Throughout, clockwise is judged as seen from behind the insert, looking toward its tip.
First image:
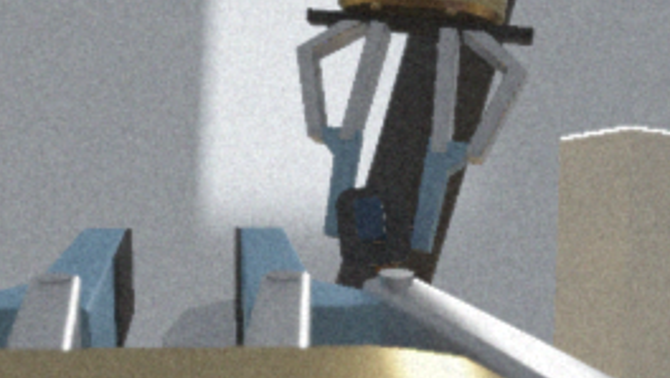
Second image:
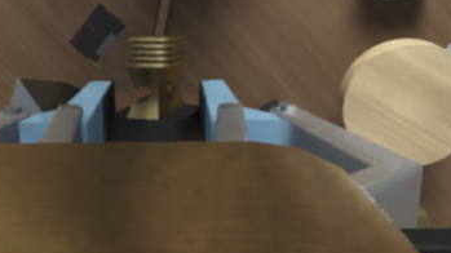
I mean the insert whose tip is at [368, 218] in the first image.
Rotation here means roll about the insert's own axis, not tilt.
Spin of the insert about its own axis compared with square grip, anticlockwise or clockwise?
Clockwise
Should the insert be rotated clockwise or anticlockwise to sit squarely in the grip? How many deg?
17 degrees anticlockwise
